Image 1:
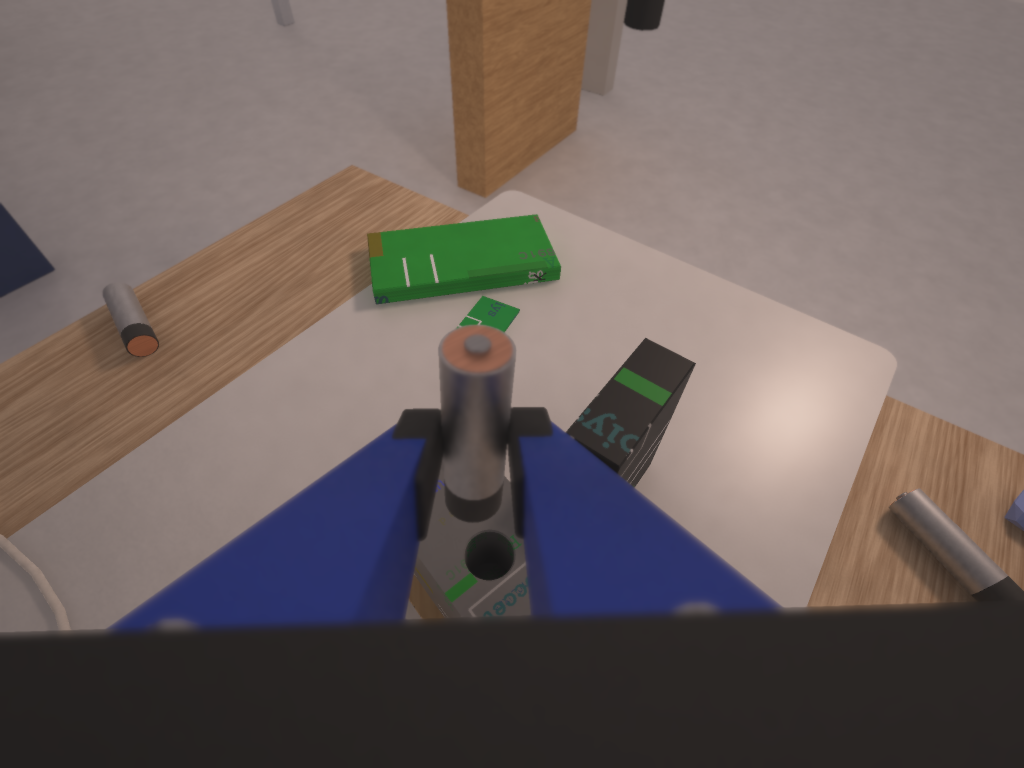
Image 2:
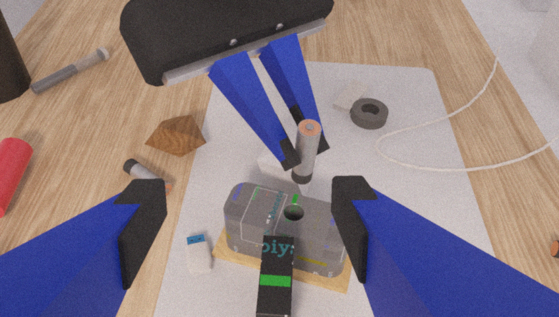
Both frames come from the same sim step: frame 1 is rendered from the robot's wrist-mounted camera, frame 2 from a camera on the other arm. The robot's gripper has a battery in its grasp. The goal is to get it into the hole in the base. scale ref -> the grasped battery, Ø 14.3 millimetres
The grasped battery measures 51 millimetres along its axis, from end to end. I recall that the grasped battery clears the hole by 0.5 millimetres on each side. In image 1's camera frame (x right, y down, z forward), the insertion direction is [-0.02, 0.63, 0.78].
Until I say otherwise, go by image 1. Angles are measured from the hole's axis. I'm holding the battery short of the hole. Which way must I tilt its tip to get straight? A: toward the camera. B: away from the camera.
B
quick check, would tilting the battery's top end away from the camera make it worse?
yes
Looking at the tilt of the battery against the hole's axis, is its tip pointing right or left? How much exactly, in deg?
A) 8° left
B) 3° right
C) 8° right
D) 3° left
D
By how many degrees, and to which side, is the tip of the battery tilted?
3° to the left
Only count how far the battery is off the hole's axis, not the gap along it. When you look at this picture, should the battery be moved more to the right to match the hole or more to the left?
right
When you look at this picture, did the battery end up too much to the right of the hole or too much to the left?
left
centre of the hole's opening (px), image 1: x=489, y=554
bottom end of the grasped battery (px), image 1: x=473, y=498
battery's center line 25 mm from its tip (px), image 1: x=475, y=434
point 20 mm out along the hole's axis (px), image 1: x=488, y=527
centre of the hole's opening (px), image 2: x=293, y=212
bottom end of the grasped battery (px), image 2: x=301, y=176
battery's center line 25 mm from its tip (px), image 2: x=305, y=153
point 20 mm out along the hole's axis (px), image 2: x=295, y=194
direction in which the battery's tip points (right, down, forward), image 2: [-0.06, 0.61, 0.79]
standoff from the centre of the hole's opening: 37.7 mm
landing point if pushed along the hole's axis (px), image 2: x=297, y=210
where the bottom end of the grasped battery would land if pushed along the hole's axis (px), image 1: x=477, y=554
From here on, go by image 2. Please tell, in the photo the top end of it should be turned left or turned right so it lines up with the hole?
left
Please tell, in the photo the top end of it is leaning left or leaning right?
right
